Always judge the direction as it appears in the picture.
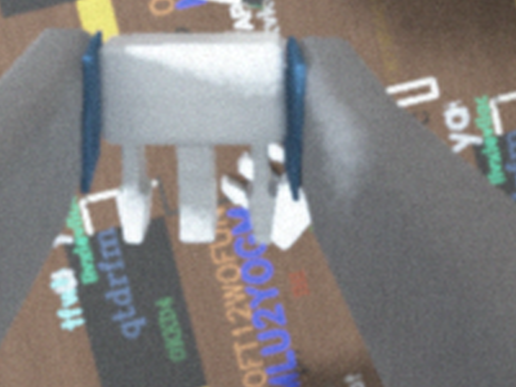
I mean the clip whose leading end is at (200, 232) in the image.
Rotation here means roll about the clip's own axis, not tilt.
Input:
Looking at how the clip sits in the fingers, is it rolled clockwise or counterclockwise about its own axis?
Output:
Clockwise
